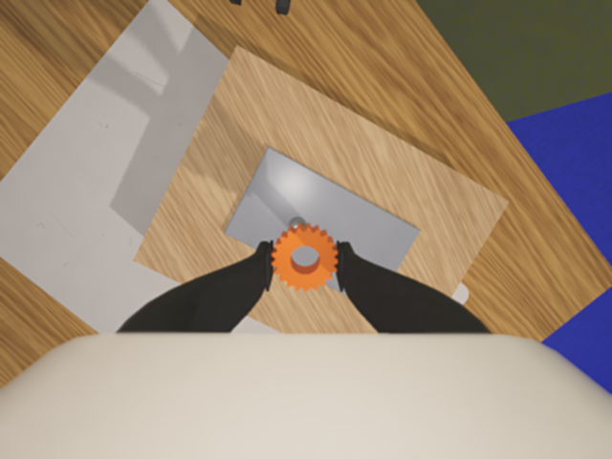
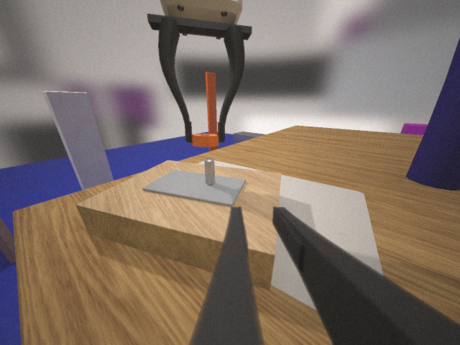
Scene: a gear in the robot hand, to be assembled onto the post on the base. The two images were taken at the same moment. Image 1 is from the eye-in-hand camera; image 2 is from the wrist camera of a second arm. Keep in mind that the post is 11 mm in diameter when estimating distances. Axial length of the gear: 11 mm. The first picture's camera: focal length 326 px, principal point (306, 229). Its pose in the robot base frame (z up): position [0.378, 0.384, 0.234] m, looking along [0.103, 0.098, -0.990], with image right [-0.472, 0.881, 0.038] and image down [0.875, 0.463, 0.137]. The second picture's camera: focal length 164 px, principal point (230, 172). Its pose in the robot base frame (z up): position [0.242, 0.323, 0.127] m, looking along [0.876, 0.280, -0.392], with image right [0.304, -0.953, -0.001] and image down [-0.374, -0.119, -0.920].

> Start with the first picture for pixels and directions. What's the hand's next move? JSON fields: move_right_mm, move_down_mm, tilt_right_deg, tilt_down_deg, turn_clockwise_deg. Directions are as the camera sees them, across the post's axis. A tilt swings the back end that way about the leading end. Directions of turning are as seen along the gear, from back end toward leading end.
{"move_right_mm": -2.8, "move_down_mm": -7.5, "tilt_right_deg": 2, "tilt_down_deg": -5, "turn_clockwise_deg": 0}
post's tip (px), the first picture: (298, 232)
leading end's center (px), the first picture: (305, 252)
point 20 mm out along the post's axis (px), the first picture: (299, 239)
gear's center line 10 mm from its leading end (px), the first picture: (305, 259)
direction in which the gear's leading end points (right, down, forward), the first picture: [0.00, -0.23, 0.97]
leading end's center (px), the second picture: (205, 145)
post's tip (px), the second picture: (209, 158)
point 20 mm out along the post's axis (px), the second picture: (208, 140)
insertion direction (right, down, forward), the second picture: [0.00, 0.92, 0.39]
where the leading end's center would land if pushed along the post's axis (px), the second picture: (206, 156)
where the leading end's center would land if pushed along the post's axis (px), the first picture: (304, 247)
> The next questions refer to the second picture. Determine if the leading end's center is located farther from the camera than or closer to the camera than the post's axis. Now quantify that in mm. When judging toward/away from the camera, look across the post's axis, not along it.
farther, 7.4 mm
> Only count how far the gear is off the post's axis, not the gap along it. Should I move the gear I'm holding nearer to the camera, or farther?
I should move it nearer.
